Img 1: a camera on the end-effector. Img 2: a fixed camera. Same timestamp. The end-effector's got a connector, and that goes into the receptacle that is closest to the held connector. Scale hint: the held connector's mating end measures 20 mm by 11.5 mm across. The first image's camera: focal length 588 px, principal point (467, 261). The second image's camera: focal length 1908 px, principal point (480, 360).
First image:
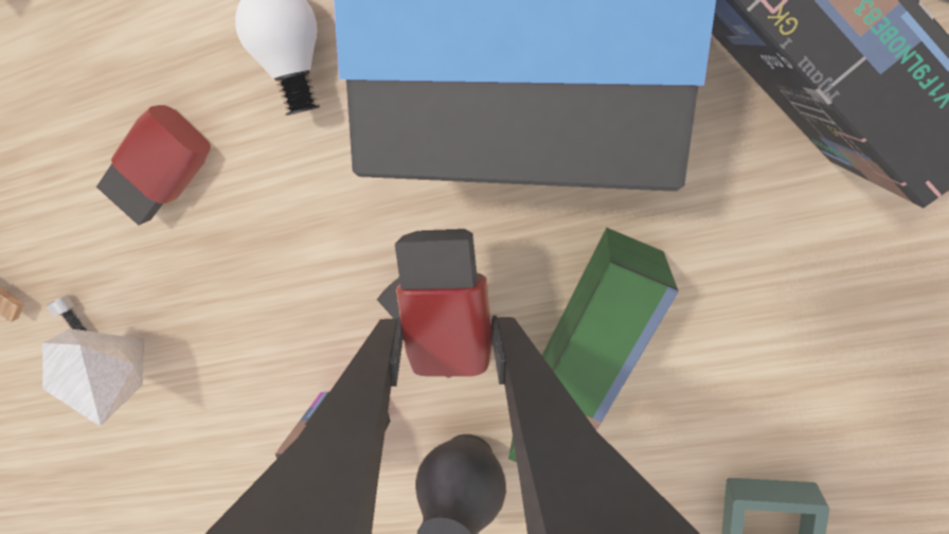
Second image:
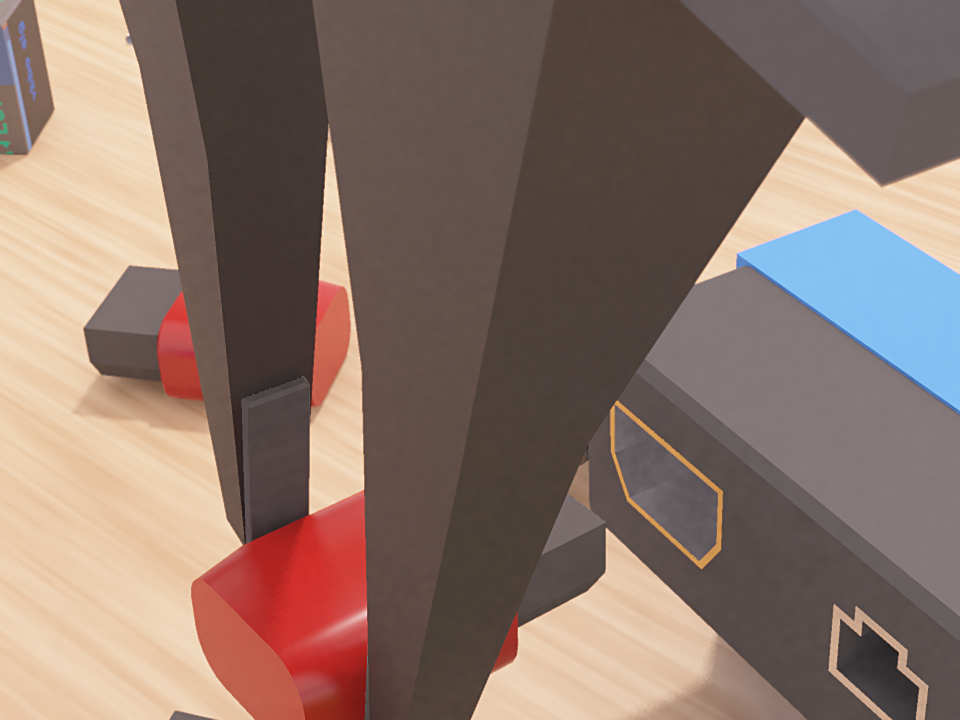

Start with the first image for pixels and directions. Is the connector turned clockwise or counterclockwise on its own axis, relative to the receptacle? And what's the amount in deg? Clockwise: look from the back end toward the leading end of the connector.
0°

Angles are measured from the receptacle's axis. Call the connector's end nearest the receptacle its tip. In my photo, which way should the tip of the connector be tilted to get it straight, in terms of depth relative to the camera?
Toward the camera

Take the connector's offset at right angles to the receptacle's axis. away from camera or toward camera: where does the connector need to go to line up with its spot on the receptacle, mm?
away from camera, 4.8 mm

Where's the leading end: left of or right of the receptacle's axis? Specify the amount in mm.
right, 0.8 mm

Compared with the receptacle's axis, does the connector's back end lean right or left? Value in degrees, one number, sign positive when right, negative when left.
6

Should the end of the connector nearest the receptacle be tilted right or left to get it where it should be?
right

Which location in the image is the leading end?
(435, 235)

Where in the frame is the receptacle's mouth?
(431, 168)

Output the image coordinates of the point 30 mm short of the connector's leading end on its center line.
(448, 335)

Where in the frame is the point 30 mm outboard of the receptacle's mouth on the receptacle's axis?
(433, 273)

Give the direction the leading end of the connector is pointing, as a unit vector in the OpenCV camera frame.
[-0.10, -0.94, -0.32]

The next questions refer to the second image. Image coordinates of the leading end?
(549, 518)

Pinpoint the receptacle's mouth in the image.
(664, 488)

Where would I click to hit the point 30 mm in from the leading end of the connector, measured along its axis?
(324, 631)

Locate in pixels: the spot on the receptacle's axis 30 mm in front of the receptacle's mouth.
(442, 582)

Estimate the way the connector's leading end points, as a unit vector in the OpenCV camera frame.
[0.80, -0.35, 0.49]

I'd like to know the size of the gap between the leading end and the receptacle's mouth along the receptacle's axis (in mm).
17.0 mm

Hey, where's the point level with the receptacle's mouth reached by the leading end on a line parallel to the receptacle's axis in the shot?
(674, 466)

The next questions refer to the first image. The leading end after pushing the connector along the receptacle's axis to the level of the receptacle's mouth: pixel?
(434, 172)
